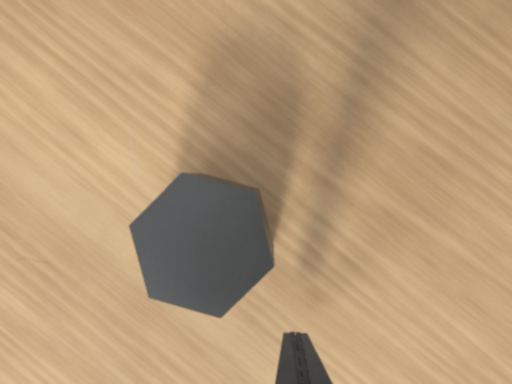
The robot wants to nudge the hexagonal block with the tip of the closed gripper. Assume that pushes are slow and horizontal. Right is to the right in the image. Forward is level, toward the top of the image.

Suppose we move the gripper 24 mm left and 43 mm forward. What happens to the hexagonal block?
It slides, and turns counterclockwise by about 15° (seen from above).

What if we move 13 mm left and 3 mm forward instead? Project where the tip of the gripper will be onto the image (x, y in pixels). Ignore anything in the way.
(261, 332)
